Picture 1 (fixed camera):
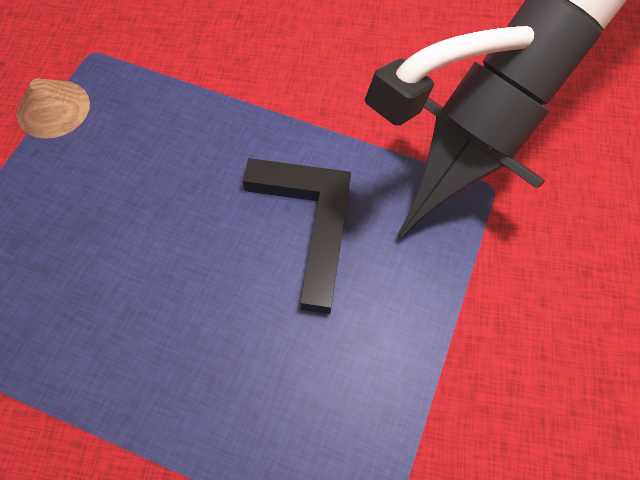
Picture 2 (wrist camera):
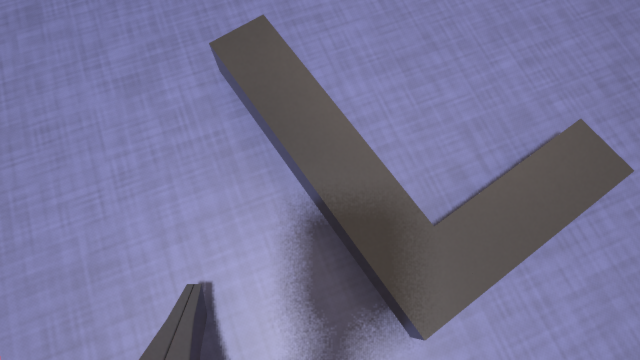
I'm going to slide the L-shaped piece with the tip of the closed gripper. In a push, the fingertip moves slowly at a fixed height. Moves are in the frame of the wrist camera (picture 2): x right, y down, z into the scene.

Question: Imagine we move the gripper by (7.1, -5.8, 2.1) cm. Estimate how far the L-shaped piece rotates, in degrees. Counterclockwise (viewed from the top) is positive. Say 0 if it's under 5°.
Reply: -28

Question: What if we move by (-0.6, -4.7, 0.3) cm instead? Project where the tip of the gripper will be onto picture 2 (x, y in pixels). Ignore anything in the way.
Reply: (182, 143)
